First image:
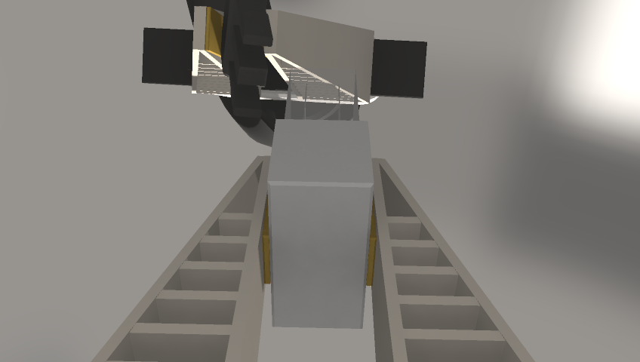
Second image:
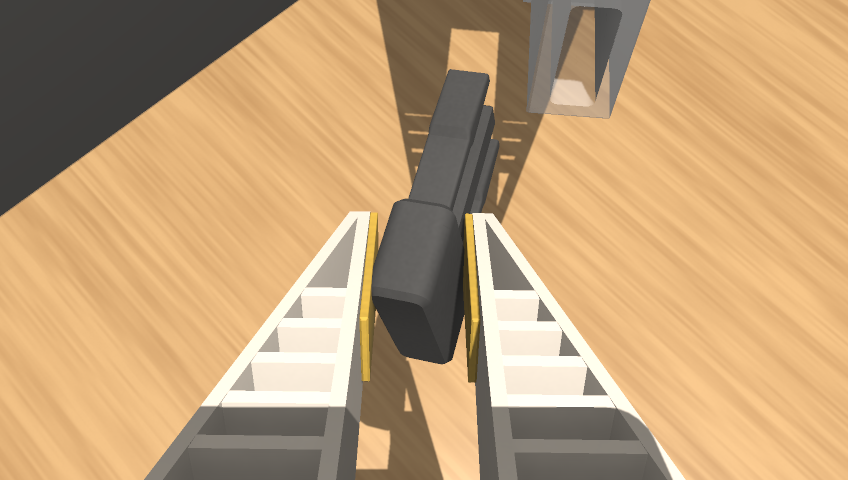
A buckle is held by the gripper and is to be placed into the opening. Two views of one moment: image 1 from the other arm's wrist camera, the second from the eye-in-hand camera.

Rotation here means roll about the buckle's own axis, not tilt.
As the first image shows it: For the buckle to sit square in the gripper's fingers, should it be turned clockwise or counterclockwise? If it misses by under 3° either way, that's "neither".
Counterclockwise
